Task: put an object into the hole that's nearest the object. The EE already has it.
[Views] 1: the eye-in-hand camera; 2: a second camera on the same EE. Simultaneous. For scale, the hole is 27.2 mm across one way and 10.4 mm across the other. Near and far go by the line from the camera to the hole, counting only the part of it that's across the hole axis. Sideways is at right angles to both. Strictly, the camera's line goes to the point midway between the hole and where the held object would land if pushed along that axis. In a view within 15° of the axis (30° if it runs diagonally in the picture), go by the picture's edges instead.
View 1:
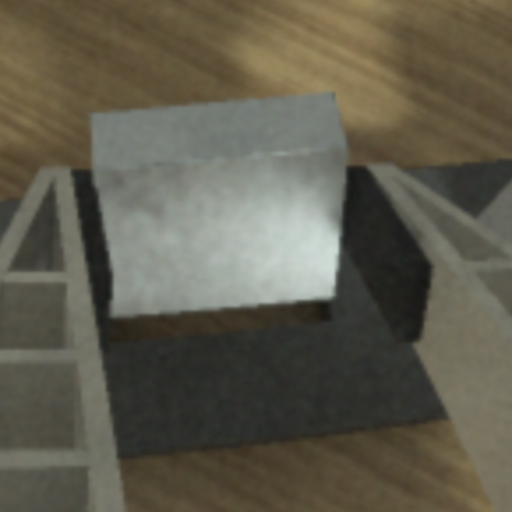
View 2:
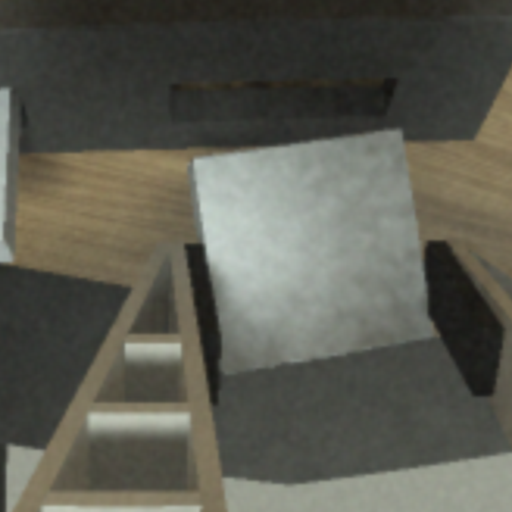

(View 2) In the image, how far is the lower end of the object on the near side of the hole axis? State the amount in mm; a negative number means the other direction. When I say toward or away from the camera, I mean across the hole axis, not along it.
0.8

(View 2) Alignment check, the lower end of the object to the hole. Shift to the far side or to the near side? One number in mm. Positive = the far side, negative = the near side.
0.8

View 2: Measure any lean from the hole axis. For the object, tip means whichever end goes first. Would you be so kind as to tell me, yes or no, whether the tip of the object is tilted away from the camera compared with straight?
No

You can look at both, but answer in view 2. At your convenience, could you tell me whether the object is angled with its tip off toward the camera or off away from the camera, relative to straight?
Toward

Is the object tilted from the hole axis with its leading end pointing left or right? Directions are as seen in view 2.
left

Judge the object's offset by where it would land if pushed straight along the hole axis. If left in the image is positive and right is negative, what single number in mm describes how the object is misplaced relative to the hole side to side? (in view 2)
-0.8 mm

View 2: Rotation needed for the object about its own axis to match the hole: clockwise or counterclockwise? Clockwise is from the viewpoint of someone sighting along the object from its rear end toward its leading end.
counterclockwise
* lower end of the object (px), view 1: [219, 280]
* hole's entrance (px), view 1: [215, 290]
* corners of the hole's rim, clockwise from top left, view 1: [96, 259], [318, 239], [332, 321], [105, 343]
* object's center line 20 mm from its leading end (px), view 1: [217, 161]
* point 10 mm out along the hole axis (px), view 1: [230, 262]
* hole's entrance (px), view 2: [282, 100]
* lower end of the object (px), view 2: [292, 146]
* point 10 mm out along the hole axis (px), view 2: [287, 176]
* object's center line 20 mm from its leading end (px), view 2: [318, 314]
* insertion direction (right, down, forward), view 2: [0.00, -0.91, 0.42]
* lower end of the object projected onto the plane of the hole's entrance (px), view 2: [288, 97]
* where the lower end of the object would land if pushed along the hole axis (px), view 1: [210, 298]

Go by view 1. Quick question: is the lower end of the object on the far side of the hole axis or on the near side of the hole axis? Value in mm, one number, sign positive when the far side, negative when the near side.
-1.1

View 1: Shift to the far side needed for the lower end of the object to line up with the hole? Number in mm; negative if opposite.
1.1
